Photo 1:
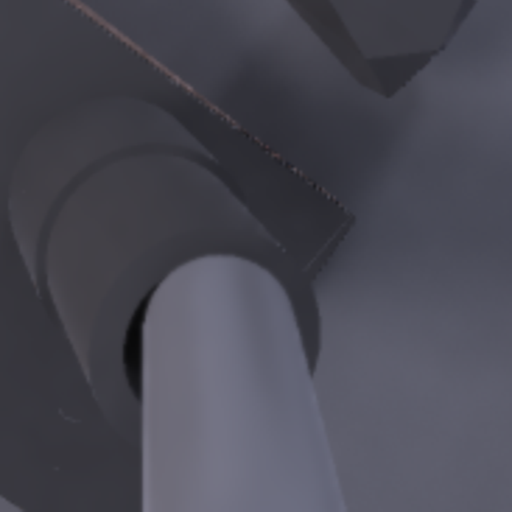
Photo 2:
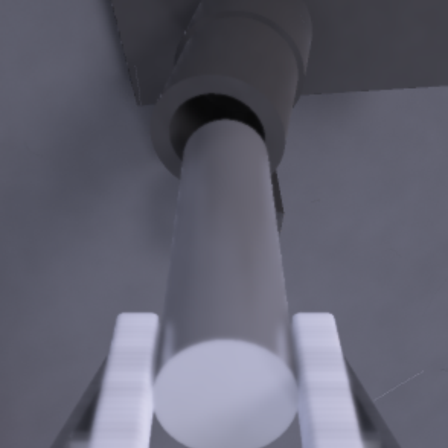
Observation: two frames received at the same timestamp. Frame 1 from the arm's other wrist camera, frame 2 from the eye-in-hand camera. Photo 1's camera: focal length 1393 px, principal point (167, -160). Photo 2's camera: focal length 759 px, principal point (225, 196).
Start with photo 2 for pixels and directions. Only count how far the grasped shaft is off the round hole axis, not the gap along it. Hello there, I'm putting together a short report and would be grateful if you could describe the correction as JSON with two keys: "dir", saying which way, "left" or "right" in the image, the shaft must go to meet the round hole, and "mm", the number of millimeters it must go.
{"dir": "left", "mm": 4}
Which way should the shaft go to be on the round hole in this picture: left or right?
left
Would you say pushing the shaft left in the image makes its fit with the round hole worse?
No
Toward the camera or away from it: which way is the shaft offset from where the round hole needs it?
Away
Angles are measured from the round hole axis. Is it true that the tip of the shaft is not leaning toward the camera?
Yes
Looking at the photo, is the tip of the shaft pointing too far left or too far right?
It's pointing too far left.
